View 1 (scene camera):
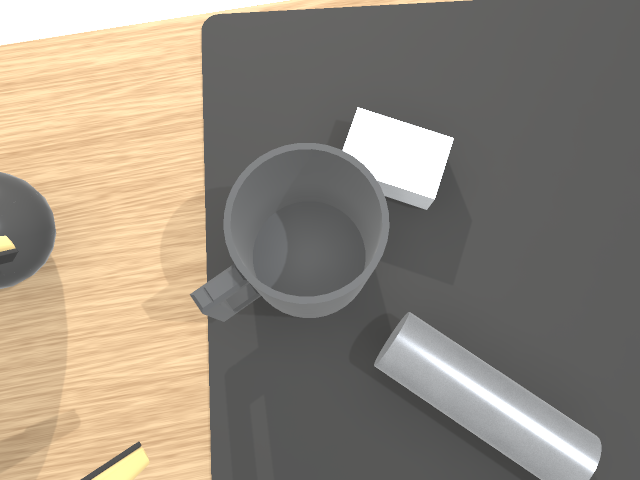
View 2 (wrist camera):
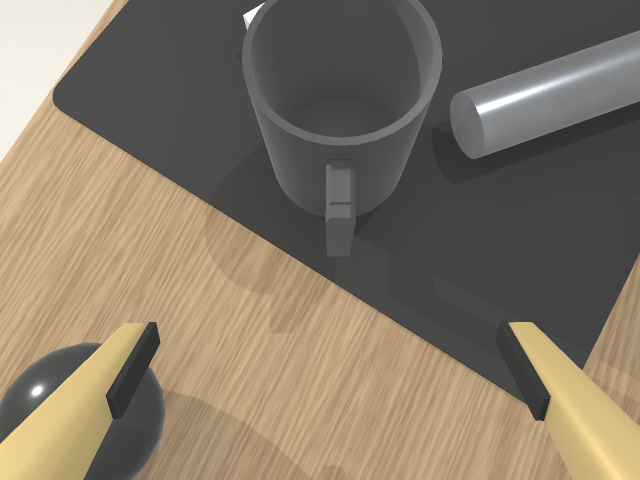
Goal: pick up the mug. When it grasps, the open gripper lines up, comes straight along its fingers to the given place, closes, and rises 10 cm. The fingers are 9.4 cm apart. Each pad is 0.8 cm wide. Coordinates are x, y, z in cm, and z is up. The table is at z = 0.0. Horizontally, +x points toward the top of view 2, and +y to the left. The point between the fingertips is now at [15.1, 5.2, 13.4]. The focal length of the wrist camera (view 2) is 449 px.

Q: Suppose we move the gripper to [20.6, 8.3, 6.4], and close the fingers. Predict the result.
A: It's held firmly, and lifts cleanly.

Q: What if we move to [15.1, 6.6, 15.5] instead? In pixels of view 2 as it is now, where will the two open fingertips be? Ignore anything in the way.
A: [67, 328] and [469, 327]

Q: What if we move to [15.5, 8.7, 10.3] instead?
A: [95, 322] and [362, 321]

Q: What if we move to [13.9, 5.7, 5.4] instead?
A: [212, 366] and [423, 366]

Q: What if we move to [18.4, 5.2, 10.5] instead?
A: [196, 240] and [459, 238]

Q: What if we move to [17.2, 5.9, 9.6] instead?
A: [184, 278] and [436, 277]

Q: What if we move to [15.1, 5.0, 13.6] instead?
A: [165, 329] and [506, 329]
